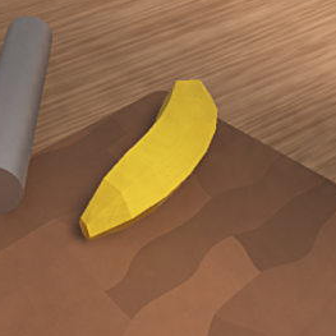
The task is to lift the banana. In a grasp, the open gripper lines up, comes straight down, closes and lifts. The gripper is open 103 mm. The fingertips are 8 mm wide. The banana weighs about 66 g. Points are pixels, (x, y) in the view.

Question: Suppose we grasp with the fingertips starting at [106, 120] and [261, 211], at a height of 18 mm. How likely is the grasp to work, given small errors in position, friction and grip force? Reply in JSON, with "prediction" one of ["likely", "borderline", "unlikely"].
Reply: {"prediction": "borderline"}
